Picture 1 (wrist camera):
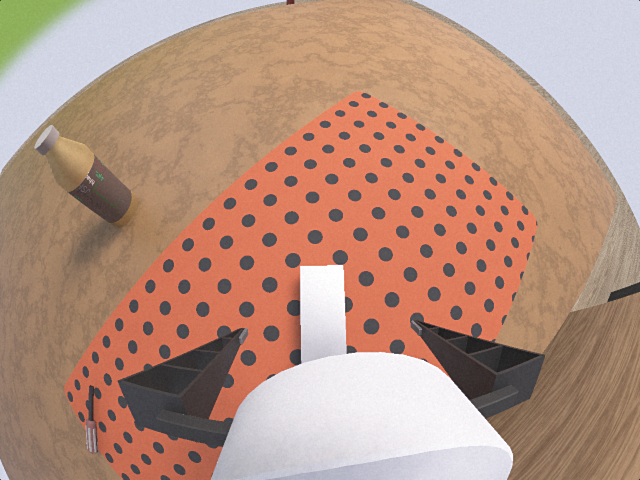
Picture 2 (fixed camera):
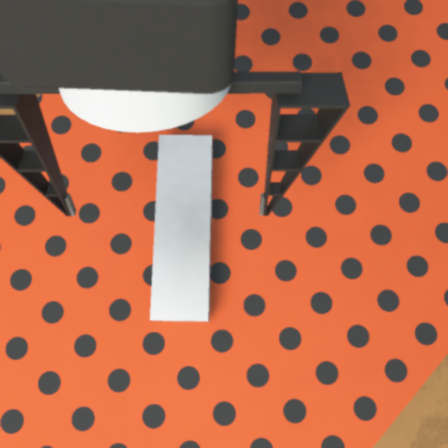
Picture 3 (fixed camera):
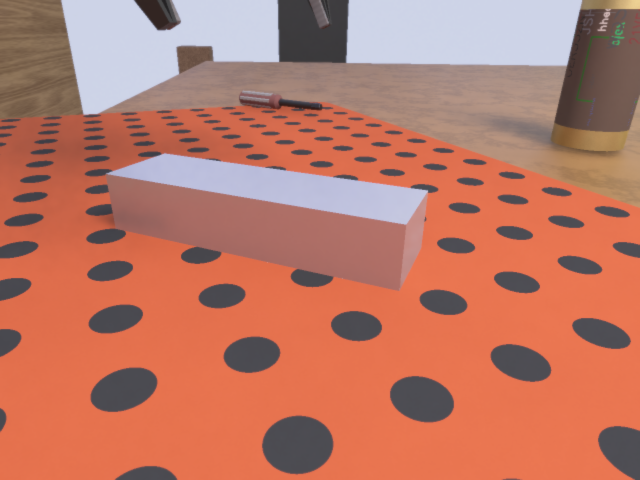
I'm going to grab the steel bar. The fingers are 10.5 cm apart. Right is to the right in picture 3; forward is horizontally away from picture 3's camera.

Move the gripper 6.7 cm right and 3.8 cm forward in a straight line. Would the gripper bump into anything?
No
